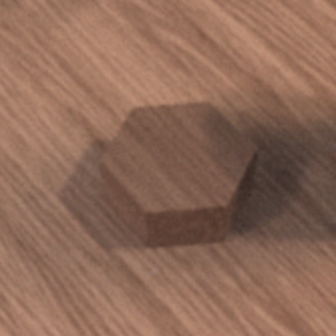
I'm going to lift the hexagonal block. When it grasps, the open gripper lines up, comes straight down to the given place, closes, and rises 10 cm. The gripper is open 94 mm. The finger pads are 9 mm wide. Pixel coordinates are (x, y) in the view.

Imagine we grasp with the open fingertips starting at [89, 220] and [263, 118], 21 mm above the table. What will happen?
It's held firmly, and lifts cleanly.
